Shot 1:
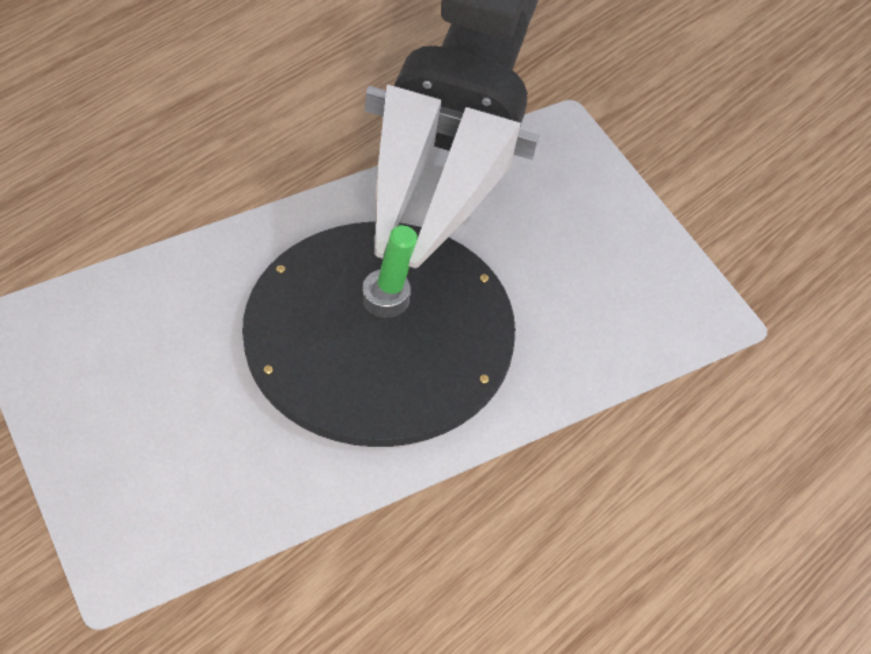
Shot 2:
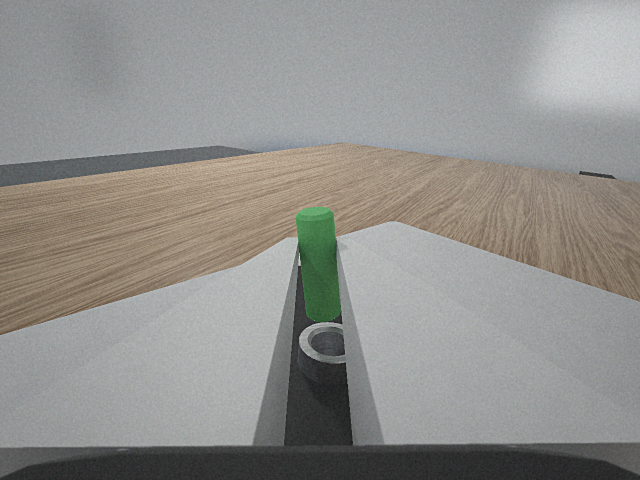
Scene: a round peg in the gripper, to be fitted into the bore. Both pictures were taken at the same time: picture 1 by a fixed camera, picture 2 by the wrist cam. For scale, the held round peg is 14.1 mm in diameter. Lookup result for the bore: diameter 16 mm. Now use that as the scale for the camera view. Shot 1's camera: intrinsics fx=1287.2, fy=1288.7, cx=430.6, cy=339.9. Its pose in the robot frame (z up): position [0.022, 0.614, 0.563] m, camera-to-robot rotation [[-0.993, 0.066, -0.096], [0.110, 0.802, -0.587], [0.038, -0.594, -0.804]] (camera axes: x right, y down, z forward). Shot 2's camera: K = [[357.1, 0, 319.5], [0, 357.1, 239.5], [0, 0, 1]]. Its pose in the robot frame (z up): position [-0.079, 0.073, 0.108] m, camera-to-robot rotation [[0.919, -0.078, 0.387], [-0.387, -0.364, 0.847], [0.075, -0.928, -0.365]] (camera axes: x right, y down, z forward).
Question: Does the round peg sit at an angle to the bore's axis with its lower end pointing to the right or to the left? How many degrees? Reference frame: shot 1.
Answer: 8 degrees left

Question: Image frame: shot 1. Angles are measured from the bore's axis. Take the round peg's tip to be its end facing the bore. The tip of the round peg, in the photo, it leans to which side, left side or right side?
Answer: left

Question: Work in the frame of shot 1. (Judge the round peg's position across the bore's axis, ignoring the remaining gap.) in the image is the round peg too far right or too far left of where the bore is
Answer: too far right

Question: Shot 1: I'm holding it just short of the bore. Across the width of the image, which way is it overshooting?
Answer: To the right.

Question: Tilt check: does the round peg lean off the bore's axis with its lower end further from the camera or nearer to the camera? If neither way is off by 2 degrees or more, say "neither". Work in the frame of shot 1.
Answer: further

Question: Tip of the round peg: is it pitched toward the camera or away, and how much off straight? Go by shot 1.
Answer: Away, 3°

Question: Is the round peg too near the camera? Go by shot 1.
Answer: Yes
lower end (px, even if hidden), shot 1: (390, 284)
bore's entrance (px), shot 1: (386, 287)
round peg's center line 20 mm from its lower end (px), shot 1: (396, 262)
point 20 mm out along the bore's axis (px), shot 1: (386, 263)
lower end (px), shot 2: (323, 314)
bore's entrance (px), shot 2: (331, 340)
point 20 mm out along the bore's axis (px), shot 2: (335, 297)
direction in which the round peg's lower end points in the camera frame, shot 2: [0.08, 0.93, 0.36]
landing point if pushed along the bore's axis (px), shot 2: (322, 333)
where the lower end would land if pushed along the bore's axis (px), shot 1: (390, 294)
